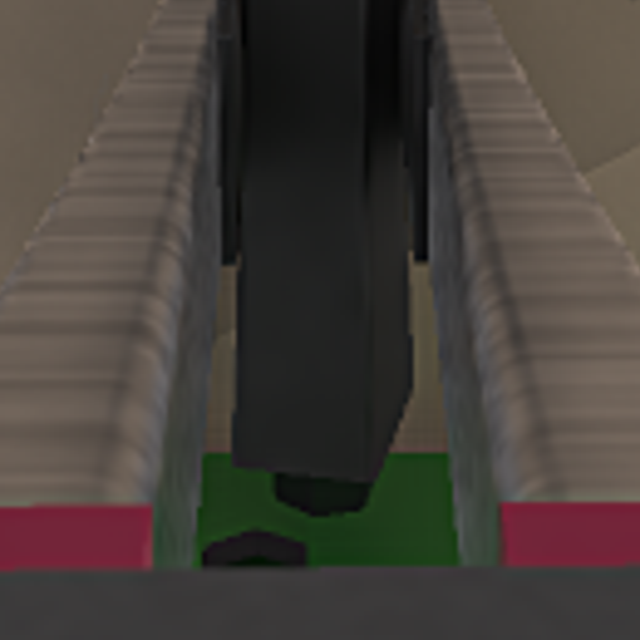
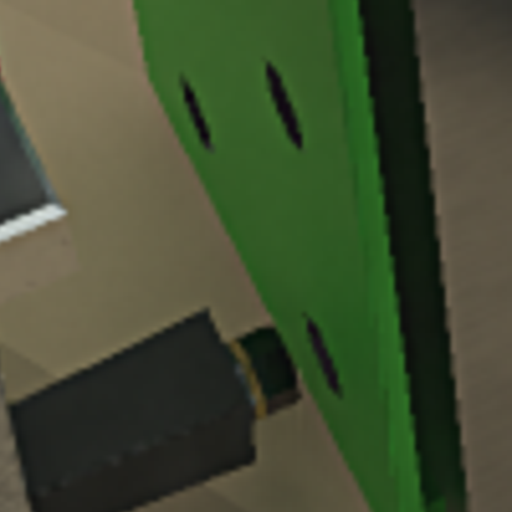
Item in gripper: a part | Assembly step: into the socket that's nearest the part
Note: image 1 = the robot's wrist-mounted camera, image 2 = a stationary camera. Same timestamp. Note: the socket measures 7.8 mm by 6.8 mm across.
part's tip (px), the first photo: [325, 491]
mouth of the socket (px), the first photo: [255, 562]
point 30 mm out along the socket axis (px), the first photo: [250, 121]
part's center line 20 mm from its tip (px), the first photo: [324, 207]
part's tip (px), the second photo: [286, 361]
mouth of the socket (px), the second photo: [323, 357]
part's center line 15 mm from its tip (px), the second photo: [117, 436]
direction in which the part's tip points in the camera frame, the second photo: [0.88, -0.34, 0.34]
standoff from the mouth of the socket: 1.9 mm
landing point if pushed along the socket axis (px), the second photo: [308, 352]
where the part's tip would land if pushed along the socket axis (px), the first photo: [325, 517]

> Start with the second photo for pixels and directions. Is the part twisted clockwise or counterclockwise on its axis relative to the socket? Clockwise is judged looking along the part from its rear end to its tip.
clockwise

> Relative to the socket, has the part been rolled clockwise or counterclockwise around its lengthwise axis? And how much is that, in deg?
13° clockwise

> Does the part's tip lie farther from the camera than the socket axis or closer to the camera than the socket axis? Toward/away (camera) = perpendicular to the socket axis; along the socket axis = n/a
farther

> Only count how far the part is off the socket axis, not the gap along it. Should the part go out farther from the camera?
No
